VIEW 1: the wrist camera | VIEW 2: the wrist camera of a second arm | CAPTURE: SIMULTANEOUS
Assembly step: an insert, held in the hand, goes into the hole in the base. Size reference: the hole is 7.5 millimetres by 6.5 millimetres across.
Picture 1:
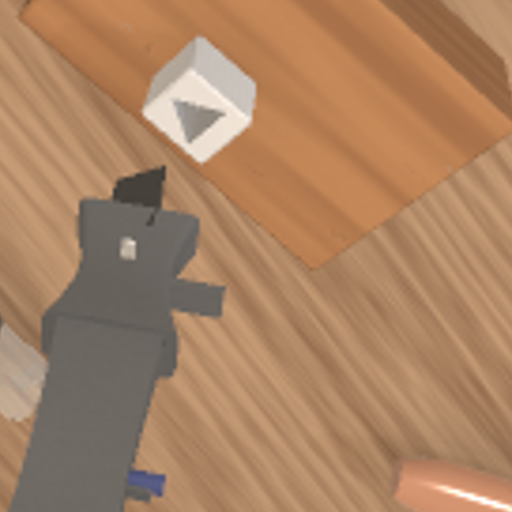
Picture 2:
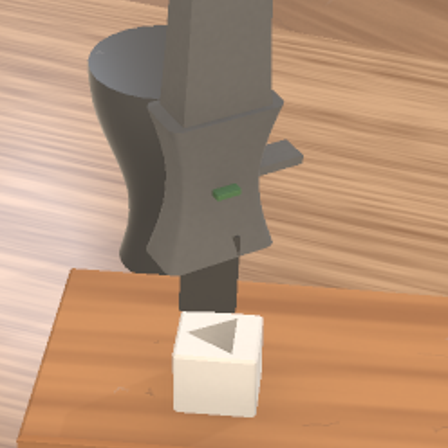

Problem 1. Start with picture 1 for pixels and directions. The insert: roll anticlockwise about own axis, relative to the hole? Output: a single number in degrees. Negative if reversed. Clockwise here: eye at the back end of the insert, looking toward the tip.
36

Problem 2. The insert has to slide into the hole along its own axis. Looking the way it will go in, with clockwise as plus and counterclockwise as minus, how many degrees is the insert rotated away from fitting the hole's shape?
-36°

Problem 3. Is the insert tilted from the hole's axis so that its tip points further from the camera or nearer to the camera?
nearer

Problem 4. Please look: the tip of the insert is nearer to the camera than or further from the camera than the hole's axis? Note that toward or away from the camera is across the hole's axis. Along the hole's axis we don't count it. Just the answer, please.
further

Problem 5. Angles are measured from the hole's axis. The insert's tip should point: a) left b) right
b

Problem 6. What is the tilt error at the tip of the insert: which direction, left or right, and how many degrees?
Left, 2°

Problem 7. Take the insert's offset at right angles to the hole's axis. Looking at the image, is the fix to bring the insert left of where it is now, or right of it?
The fix is to bring it right.

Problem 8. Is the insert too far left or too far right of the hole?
left
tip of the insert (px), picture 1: (148, 184)
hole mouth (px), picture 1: (195, 118)
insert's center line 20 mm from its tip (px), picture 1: (122, 287)
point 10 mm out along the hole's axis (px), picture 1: (185, 159)
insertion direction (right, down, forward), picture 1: [0.24, -0.47, 0.85]
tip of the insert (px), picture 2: (207, 302)
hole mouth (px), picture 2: (218, 334)
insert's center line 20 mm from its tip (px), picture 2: (213, 171)
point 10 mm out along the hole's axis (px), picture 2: (218, 276)
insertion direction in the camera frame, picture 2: [-0.06, 0.75, 0.66]
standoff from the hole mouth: 10.4 mm
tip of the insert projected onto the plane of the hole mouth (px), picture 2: (207, 364)
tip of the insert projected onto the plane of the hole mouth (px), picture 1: (160, 141)

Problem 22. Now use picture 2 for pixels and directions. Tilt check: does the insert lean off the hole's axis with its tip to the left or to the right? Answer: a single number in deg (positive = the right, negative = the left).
-2

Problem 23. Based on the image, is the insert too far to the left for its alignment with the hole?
Yes

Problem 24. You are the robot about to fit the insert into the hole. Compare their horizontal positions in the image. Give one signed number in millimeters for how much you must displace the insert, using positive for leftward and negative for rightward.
-1.5 mm
